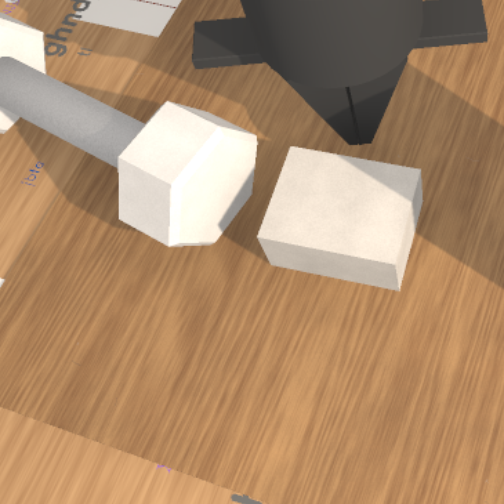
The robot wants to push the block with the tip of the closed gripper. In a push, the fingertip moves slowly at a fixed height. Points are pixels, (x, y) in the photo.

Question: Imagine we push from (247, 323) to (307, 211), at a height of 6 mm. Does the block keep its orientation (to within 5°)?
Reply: No
